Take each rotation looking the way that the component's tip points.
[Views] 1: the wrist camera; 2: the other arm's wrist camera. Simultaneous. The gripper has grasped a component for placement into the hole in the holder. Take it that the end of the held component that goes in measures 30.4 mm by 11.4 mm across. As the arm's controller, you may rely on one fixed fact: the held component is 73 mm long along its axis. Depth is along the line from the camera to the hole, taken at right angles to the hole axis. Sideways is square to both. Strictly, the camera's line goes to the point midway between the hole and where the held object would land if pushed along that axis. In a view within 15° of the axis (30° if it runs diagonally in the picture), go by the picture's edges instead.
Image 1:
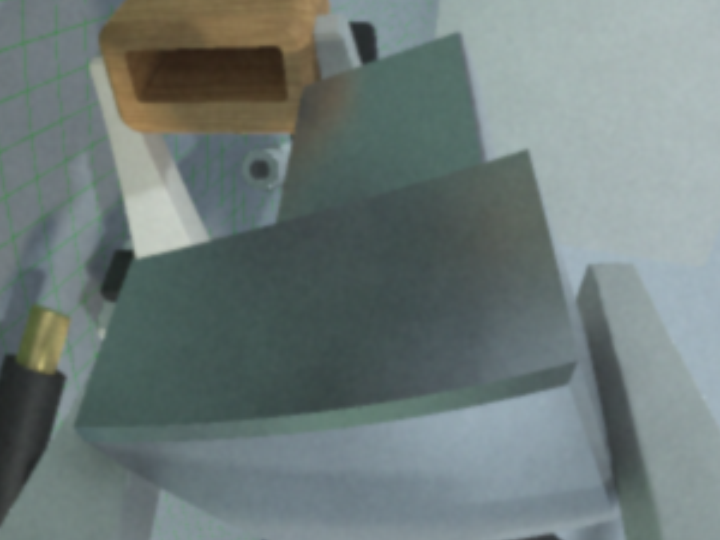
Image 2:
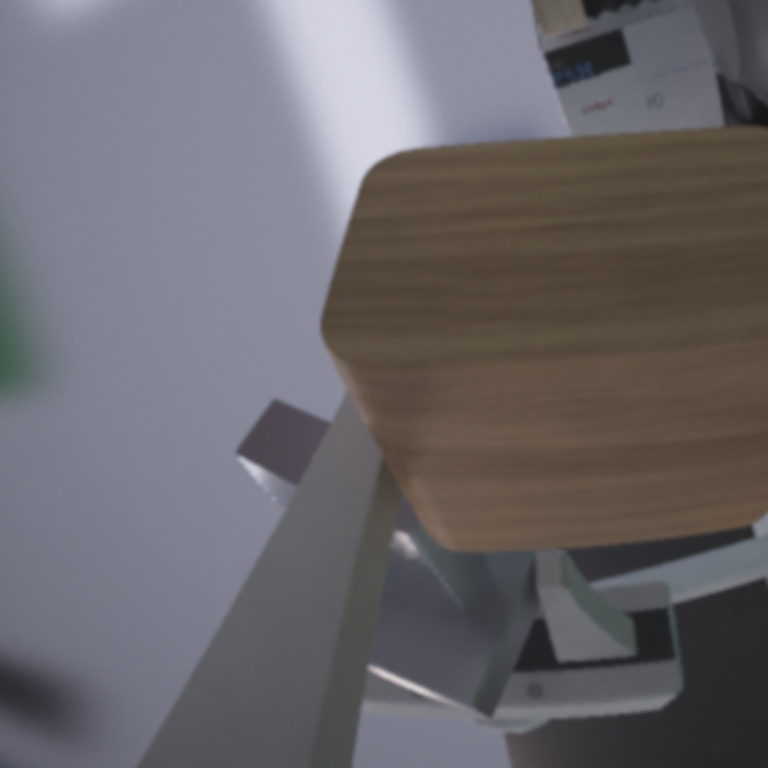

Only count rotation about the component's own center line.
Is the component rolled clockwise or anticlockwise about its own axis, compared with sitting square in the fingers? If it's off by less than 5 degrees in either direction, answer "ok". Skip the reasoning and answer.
Anticlockwise

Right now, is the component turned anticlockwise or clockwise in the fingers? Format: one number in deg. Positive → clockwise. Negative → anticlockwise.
-22
